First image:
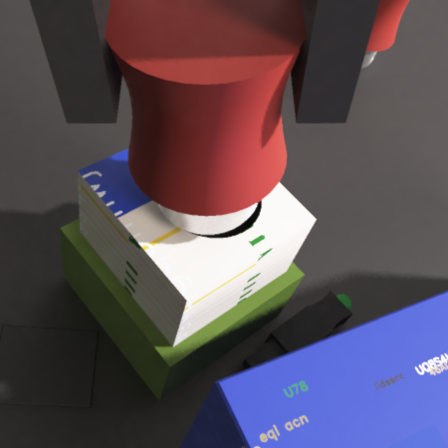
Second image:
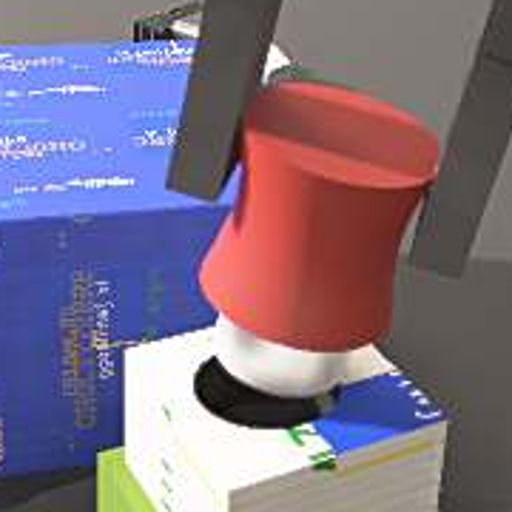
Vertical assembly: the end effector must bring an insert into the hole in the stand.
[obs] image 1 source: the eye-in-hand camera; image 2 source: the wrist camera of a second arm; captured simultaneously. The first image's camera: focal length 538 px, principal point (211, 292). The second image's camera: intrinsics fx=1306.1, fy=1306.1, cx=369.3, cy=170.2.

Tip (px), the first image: (207, 195)
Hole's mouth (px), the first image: (210, 194)
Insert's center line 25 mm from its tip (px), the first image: (206, 124)
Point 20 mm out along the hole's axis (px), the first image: (224, 143)
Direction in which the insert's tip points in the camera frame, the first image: [0.00, 0.50, 0.87]
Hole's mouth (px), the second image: (266, 384)
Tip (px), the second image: (279, 355)
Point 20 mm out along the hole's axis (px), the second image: (271, 299)
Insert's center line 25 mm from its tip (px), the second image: (308, 253)
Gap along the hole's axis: 4.5 mm
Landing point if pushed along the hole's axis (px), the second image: (278, 373)
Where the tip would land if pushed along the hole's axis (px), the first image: (204, 205)

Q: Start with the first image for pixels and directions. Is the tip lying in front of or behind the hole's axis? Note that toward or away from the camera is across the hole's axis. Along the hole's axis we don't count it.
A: In front

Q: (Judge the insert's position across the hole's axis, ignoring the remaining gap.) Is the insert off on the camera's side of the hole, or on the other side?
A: the camera's side

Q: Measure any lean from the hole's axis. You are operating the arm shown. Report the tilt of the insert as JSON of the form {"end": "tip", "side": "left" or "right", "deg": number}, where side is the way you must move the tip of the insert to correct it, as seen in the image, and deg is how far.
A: {"end": "tip", "side": "left", "deg": 10}

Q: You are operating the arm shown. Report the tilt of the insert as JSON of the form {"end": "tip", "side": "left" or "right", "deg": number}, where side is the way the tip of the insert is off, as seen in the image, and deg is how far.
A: {"end": "tip", "side": "right", "deg": 10}

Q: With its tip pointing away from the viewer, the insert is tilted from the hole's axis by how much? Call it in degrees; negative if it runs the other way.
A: 3

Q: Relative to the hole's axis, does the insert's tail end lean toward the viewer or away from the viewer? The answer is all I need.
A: Toward

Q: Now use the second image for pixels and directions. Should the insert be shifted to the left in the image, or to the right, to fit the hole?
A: It should be shifted to the left.

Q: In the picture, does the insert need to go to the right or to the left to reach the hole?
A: It needs to go to the left.

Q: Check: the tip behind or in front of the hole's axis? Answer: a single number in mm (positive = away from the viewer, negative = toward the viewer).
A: 3.8

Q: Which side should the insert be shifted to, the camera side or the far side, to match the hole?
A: The camera side, 3.8 mm.
